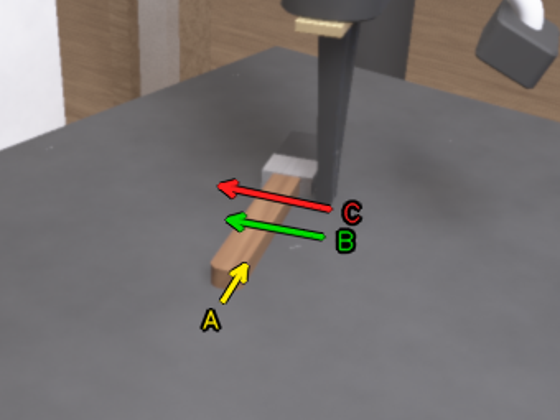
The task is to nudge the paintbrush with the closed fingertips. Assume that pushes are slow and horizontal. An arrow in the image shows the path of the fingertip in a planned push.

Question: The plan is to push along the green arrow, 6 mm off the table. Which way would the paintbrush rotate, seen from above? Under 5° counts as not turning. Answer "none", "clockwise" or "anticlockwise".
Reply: clockwise
